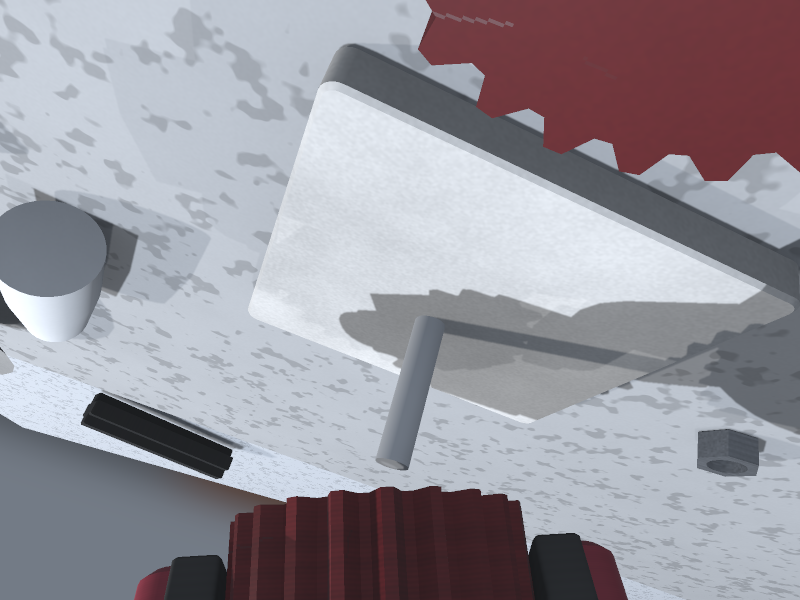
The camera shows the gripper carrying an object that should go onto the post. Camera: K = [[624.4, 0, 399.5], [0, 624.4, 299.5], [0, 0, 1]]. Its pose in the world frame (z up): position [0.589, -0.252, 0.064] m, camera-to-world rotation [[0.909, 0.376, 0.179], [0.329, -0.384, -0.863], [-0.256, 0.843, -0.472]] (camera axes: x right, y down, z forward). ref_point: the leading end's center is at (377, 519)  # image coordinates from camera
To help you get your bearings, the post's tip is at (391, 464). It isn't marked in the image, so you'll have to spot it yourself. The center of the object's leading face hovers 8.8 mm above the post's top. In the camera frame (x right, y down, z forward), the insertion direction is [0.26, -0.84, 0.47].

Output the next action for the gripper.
Swing the object's back end 18° left, pivoting on its leading end. Shift the object 4.3 mm closer to the camera. Then slide it straight on.

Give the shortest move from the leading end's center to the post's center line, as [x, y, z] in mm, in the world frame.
[-1.3, 4.1, 0.0]

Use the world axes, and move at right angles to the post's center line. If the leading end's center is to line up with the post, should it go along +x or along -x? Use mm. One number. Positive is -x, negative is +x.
1.3

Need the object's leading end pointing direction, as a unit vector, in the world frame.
[-0.30, -0.10, -0.95]

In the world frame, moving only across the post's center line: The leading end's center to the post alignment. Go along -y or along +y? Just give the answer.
+y

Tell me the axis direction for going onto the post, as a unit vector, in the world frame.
[0.00, 0.00, -1.00]

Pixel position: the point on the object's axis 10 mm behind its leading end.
(380, 581)

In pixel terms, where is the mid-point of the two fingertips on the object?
(380, 569)

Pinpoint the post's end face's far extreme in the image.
(390, 468)

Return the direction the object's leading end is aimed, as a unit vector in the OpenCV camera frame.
[-0.06, -0.87, 0.49]

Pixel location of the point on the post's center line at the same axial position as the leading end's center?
(378, 515)
